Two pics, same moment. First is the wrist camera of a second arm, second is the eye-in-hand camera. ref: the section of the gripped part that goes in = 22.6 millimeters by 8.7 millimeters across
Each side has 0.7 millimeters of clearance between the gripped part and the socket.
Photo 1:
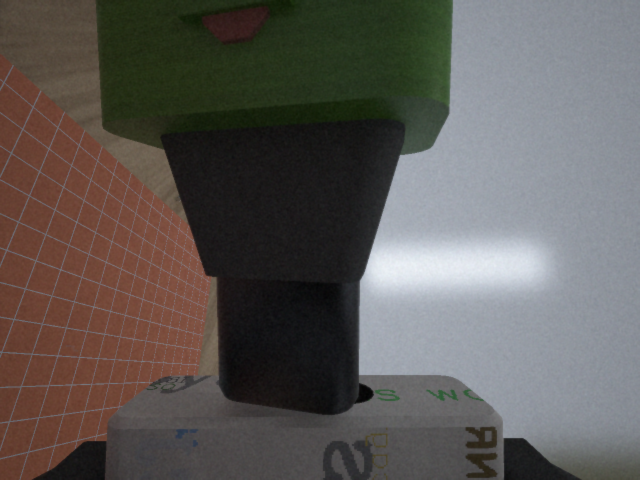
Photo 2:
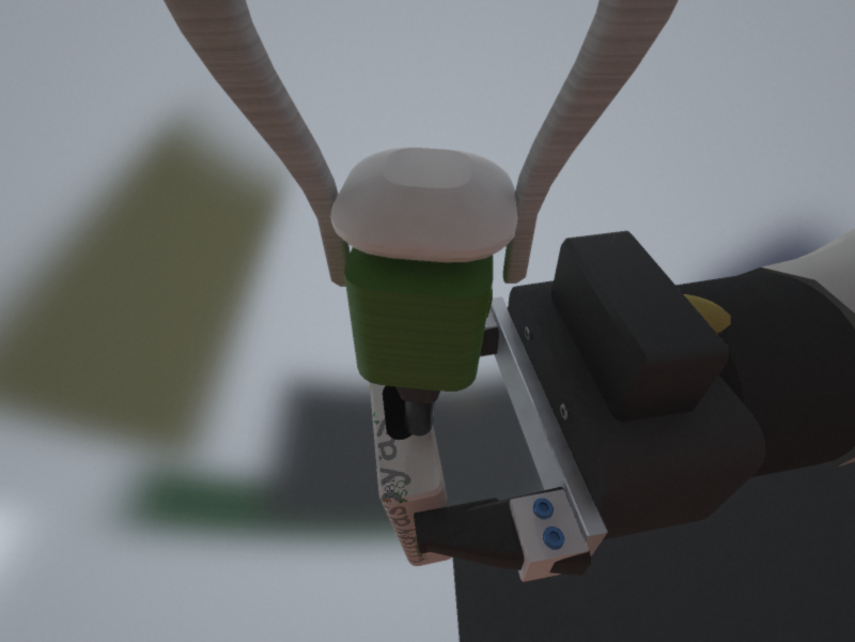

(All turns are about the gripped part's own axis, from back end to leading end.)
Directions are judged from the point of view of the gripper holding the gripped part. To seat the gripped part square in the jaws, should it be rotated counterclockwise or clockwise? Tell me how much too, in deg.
counterclockwise, 6°
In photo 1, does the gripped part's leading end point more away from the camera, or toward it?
away
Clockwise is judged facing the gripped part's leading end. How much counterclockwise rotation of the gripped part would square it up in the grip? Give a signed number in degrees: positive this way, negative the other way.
-6
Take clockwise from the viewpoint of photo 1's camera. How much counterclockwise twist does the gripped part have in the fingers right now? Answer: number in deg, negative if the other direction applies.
-6
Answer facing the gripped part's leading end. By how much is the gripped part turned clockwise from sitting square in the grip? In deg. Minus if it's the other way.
-6
